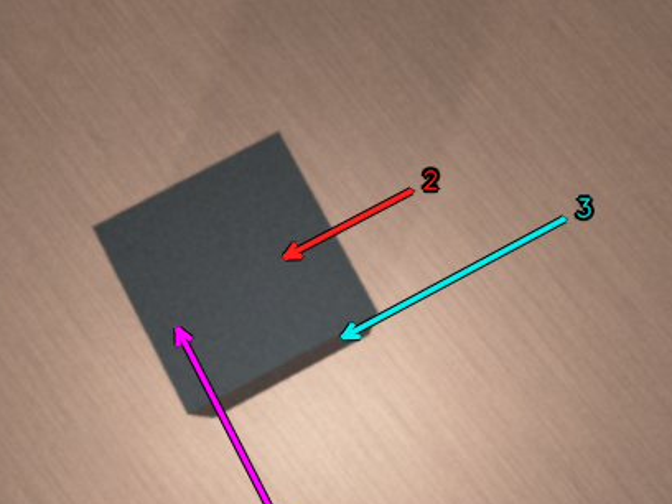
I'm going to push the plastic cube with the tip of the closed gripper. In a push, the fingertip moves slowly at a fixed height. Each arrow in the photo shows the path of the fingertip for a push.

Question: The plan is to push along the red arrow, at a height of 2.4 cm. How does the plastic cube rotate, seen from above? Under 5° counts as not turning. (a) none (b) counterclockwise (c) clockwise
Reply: a
